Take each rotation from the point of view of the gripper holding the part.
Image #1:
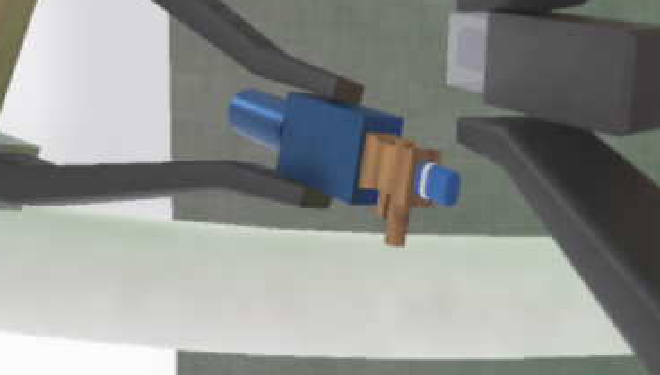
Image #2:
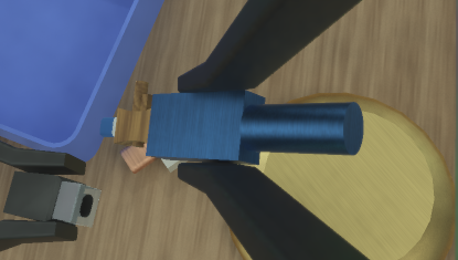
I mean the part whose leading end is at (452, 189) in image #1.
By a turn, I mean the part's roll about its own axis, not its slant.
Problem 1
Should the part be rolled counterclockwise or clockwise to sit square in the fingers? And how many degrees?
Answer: counterclockwise, 10 degrees
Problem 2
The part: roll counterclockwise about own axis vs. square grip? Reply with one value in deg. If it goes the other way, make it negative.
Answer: -10
